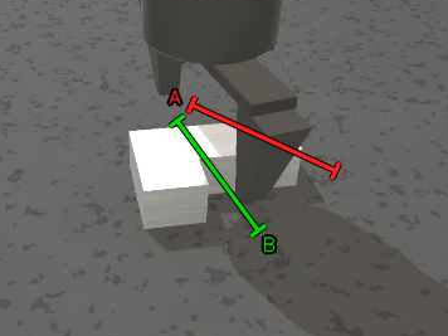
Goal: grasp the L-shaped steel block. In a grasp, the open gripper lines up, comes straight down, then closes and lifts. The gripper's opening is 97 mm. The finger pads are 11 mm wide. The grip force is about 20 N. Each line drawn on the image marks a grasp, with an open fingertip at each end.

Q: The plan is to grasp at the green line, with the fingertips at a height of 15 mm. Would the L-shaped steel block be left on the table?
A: No.
